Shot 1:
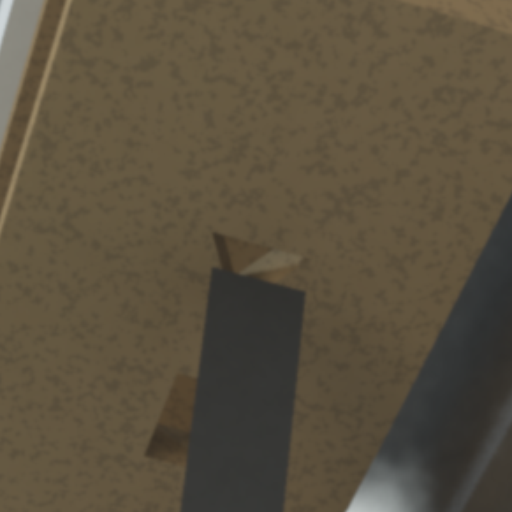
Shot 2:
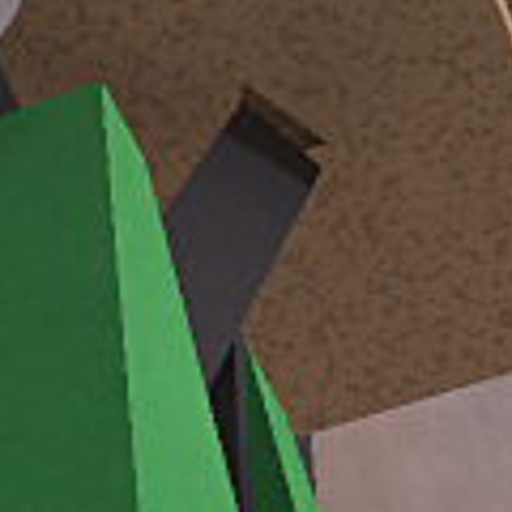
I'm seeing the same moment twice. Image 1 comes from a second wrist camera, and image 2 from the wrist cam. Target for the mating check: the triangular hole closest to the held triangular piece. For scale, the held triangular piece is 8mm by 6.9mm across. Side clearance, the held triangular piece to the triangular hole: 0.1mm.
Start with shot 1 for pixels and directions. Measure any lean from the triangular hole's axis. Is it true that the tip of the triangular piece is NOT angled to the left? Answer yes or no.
yes
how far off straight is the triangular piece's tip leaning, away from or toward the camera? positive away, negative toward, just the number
-15°
